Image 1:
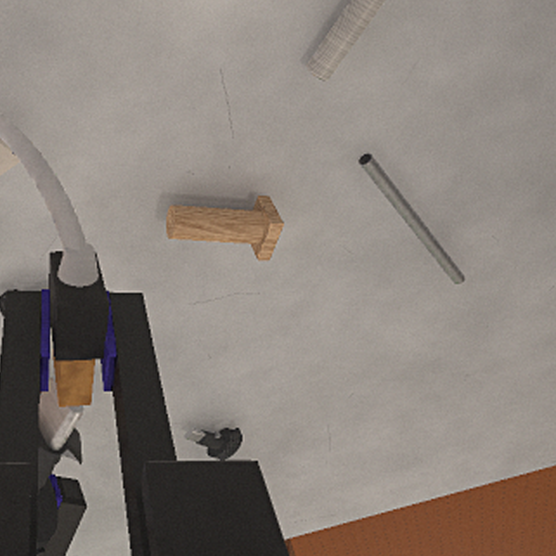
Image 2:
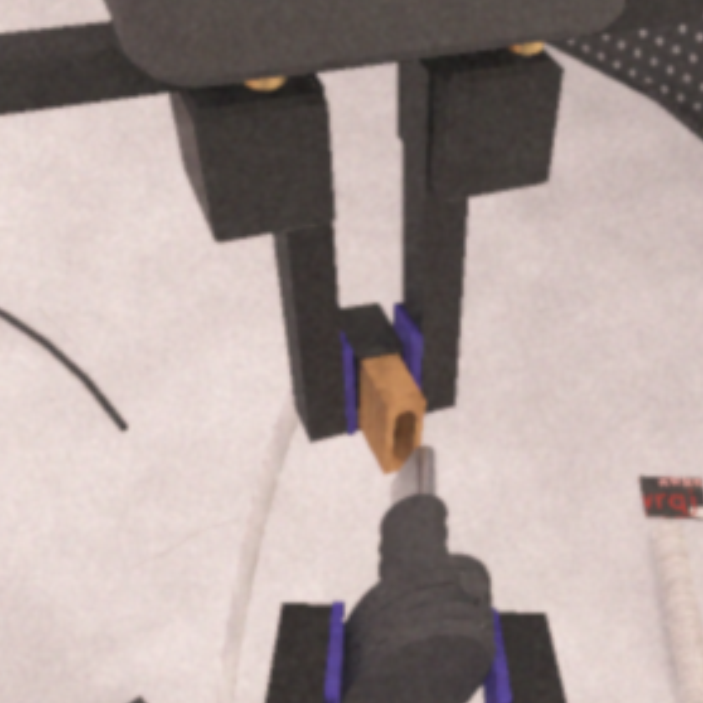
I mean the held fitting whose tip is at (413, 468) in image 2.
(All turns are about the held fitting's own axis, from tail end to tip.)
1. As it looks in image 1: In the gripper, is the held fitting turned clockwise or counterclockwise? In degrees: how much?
23° counterclockwise
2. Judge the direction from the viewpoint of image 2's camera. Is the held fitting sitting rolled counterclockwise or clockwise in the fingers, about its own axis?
clockwise
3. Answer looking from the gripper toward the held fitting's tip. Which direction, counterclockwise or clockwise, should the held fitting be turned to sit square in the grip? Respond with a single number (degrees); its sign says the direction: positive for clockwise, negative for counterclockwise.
-23
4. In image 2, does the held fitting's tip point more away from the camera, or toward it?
away
